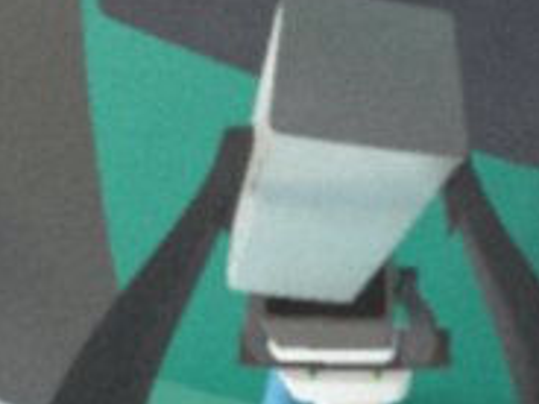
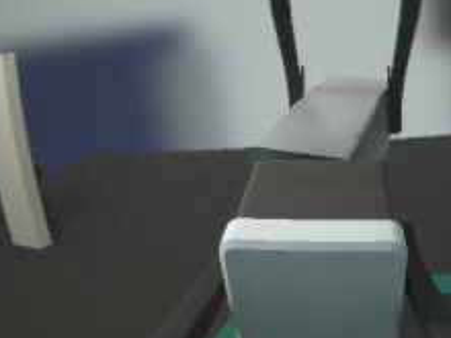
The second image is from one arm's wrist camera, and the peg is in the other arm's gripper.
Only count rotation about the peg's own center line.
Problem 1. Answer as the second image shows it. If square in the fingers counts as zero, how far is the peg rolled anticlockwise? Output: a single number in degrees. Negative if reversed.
0
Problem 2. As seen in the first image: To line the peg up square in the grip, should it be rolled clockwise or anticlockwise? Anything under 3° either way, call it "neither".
neither
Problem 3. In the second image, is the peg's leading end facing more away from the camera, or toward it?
Toward
